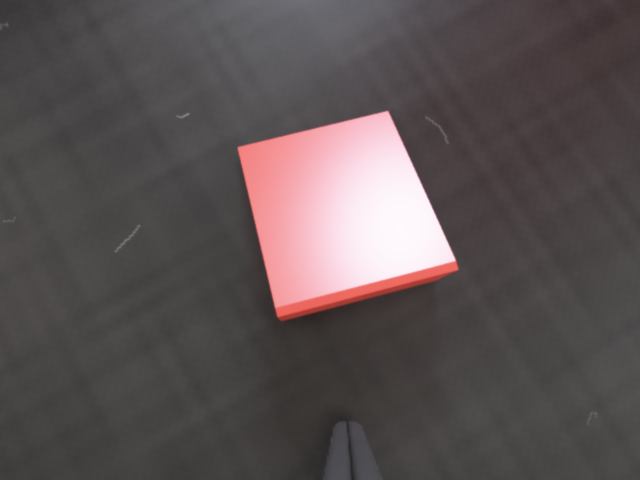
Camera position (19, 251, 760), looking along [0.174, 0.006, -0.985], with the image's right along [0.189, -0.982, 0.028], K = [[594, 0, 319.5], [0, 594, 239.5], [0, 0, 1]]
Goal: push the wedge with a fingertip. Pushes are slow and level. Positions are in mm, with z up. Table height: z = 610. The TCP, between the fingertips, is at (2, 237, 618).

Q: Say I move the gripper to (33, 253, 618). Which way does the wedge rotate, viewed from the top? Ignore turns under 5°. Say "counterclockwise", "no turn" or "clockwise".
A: clockwise

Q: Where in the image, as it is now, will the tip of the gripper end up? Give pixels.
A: (303, 281)

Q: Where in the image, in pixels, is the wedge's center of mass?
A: (343, 230)

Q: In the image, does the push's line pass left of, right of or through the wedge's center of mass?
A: Left of it
